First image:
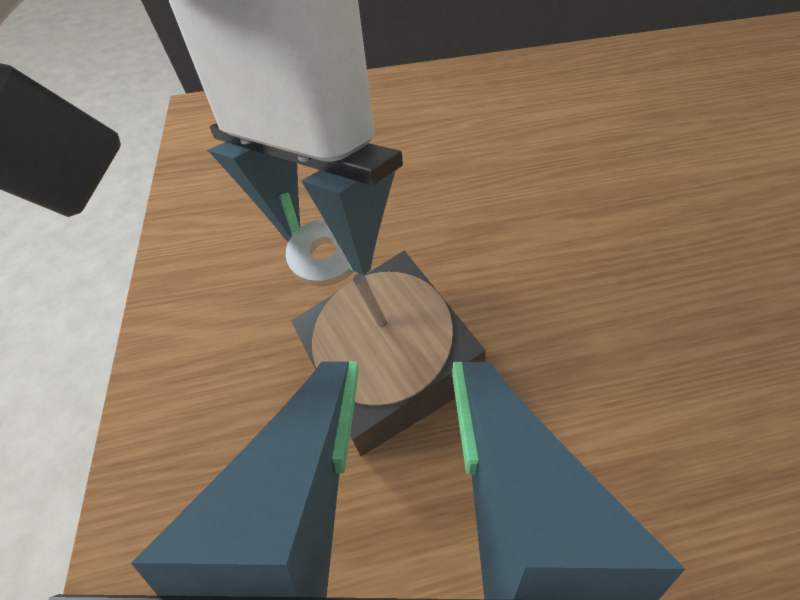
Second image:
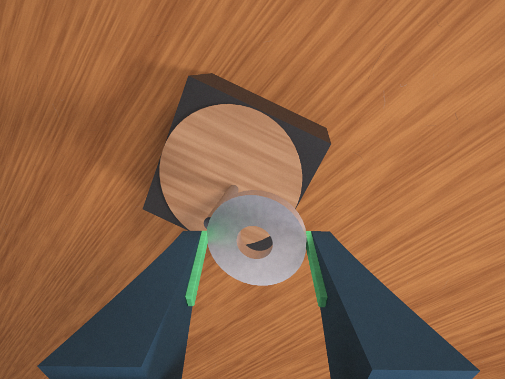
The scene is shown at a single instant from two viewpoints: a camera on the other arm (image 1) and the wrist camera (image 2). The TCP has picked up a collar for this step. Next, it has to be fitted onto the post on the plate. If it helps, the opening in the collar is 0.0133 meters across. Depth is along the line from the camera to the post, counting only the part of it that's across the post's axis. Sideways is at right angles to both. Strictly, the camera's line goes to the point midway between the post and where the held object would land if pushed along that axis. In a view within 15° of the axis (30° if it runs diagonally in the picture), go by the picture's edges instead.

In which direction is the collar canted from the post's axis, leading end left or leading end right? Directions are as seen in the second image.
right

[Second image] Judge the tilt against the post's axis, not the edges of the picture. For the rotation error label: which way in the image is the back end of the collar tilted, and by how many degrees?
Left, 5°

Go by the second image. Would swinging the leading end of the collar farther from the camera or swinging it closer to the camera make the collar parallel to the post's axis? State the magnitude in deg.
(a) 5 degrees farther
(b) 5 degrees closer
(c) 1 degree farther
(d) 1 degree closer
a
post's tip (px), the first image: (359, 278)
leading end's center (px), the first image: (325, 254)
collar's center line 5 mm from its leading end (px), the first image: (323, 248)
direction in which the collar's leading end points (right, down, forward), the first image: [0.07, 0.46, 0.89]
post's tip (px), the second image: (210, 223)
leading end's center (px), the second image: (257, 235)
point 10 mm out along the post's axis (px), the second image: (203, 234)
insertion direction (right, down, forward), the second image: [0.11, -0.27, 0.96]
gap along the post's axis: 6.3 mm
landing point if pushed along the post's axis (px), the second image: (259, 228)
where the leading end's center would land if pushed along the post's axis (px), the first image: (330, 261)

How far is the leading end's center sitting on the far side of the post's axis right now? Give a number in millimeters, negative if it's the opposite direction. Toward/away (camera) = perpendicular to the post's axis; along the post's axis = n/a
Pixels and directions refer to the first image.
17.8

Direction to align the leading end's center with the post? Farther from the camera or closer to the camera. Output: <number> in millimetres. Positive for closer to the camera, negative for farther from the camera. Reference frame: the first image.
17.8

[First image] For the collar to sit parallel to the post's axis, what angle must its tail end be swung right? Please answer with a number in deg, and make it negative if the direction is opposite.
-5

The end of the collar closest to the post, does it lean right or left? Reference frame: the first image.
It leans left.
